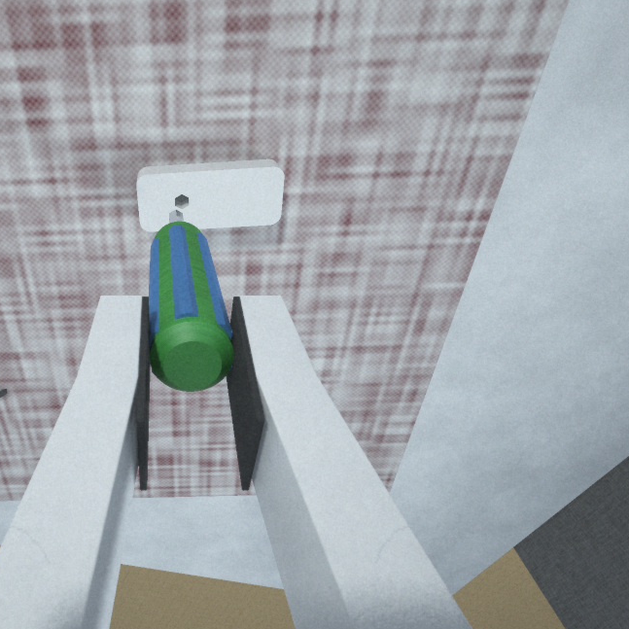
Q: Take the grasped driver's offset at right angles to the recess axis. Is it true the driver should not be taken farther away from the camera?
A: Yes

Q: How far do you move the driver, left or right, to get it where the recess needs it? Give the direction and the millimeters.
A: 3.2 mm right

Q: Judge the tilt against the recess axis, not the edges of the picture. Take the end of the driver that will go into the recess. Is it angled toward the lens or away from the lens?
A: Away from the lens

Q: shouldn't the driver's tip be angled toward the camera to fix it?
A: yes

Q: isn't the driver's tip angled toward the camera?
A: no
